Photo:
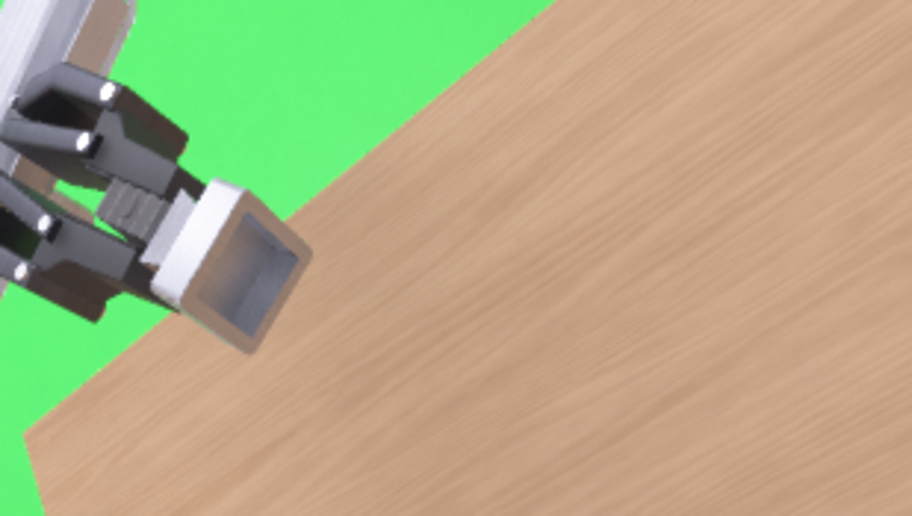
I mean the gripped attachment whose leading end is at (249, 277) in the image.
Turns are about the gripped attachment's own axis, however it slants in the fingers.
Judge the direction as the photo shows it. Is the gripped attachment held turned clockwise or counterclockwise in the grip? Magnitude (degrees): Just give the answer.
4° clockwise
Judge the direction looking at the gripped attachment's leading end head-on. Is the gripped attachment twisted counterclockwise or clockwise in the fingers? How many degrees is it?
4° clockwise
